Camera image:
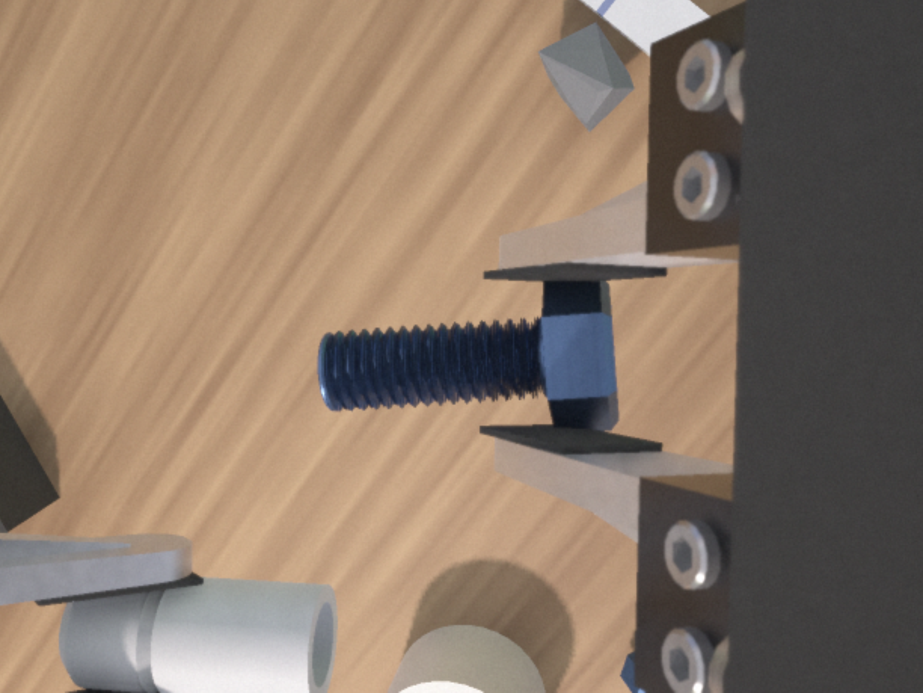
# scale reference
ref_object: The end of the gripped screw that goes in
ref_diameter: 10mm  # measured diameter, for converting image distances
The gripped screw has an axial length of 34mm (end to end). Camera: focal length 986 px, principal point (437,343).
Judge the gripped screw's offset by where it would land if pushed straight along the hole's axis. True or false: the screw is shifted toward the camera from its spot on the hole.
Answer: True
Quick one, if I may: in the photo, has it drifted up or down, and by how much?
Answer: Up, 33 mm
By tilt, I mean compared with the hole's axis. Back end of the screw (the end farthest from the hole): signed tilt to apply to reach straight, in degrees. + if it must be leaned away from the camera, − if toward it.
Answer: 3.1°
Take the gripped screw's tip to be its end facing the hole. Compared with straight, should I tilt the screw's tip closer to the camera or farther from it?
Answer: Closer to the camera.
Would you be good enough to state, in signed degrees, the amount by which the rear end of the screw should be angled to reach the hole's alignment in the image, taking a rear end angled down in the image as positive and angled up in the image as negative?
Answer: +5.0°
